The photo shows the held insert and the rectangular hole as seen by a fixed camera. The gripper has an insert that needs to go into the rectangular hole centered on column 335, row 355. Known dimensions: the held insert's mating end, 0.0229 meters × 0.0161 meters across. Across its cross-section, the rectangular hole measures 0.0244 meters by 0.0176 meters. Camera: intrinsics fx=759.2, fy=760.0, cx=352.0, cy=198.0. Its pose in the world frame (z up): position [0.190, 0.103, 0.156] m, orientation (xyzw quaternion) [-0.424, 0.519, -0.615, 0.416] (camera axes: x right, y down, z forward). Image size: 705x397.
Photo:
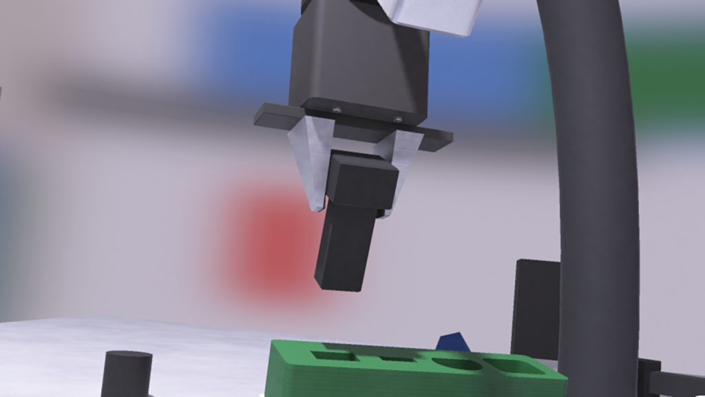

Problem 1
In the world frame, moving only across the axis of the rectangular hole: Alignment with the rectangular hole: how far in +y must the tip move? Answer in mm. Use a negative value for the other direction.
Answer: -1
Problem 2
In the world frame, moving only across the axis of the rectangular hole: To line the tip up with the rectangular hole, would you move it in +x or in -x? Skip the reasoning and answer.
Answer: -x
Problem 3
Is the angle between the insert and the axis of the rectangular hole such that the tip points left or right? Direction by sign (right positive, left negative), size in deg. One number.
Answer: -3
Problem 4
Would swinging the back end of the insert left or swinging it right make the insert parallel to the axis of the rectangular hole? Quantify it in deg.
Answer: 3 degrees left
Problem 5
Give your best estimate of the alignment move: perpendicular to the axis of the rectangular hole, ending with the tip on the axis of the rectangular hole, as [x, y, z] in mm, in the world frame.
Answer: [-13.2, -0.5, -1.9]
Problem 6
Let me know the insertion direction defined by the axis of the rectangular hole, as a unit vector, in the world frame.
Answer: [0.14, 0.00, -0.99]
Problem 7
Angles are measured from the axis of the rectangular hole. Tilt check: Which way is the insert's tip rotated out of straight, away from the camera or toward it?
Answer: The tip is rotated 11° away from the camera.
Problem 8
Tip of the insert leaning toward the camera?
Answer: No
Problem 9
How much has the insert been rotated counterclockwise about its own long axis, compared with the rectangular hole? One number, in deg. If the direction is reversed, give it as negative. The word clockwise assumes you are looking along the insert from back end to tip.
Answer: 2
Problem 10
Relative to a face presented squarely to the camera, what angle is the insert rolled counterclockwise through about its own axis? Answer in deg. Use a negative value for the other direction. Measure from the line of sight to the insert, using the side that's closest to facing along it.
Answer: 19
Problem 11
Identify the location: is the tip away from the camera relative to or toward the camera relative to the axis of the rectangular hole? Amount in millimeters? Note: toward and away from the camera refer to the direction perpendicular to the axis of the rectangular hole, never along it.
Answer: 13 mm away
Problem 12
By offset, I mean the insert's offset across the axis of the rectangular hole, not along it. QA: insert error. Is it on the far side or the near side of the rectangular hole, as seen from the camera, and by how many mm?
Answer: Far side, 13 mm
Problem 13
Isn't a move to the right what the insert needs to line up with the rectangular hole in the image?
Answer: Yes
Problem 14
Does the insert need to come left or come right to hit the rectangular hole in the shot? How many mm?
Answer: Right, 4 mm
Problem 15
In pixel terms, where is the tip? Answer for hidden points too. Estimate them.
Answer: (336, 286)
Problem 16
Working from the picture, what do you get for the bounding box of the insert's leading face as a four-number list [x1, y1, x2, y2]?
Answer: [316, 280, 357, 292]
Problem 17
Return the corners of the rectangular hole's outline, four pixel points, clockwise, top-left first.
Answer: (309, 349), (352, 352), (362, 361), (317, 358)
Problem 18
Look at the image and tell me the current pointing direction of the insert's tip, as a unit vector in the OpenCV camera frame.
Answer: [-0.19, 0.96, 0.23]
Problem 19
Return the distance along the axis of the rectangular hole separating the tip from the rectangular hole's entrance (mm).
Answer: 35
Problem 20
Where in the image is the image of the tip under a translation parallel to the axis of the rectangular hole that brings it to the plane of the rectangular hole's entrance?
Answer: (328, 349)
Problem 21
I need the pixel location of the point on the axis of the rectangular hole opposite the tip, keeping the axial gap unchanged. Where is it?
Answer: (344, 290)
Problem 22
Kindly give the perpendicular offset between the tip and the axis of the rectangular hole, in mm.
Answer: 13
